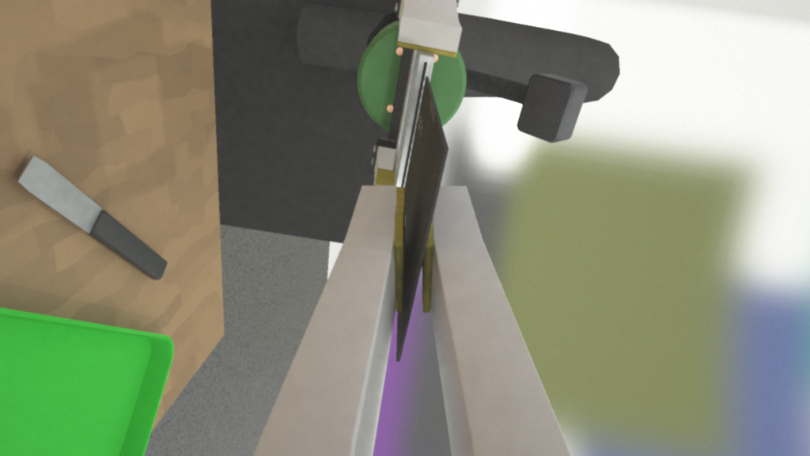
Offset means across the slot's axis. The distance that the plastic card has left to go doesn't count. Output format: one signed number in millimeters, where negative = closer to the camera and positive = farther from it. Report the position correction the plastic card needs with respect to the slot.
-3

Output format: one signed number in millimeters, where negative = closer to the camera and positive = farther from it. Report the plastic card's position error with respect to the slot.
3

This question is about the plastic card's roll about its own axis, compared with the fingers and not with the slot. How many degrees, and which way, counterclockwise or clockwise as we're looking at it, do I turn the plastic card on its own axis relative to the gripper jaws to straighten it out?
10 degrees counterclockwise

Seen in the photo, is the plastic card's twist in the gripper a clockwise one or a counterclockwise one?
It's a clockwise twist.

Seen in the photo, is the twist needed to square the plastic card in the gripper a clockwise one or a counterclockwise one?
It's a counterclockwise twist.
